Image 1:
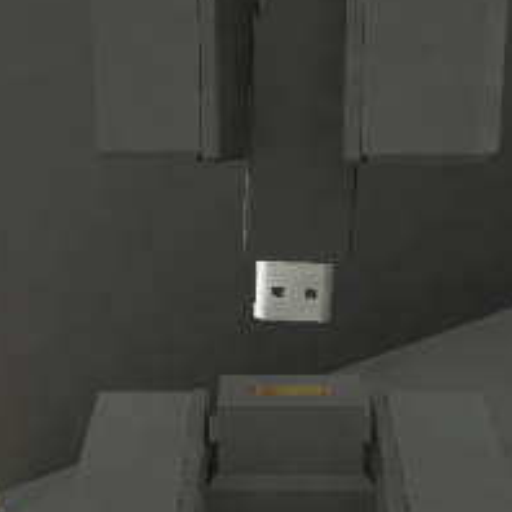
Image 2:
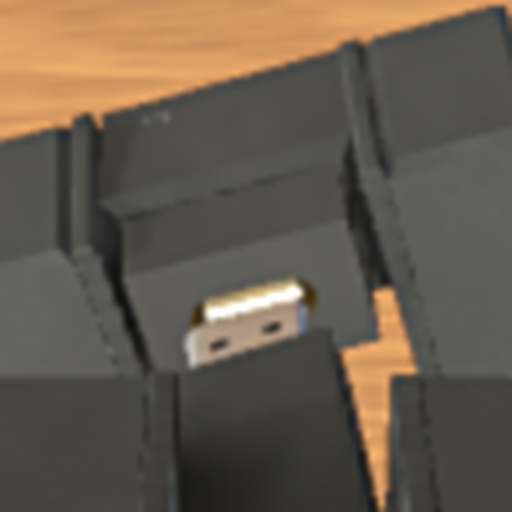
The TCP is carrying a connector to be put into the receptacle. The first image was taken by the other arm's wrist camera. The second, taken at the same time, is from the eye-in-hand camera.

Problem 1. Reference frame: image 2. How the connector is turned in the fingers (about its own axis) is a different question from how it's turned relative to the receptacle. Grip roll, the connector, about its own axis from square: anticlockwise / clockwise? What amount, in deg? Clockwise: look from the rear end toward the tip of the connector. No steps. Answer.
17° anticlockwise
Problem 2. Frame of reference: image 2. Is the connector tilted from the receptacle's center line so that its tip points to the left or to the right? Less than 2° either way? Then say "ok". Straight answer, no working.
Left
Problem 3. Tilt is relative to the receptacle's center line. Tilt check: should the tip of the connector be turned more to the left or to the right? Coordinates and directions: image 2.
right
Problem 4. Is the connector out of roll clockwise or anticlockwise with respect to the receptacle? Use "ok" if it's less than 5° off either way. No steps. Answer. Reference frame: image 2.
ok
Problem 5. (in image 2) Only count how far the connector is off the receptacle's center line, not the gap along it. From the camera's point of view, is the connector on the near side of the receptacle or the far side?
The near side.
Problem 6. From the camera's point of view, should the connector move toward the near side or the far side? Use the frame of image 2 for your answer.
Toward the far side.
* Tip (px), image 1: [291, 318]
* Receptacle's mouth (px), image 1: [290, 389]
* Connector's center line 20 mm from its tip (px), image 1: [304, 132]
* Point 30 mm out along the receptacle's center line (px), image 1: [292, 108]
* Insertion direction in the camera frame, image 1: [0.00, 0.90, 0.43]
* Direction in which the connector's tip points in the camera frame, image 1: [-0.06, 0.90, 0.43]
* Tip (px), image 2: [246, 326]
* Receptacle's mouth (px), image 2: [253, 309]
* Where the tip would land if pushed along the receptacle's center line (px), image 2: [243, 271]
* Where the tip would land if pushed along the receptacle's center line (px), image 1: [291, 380]
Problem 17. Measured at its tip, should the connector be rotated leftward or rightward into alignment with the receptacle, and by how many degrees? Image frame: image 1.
Rightward, 3°
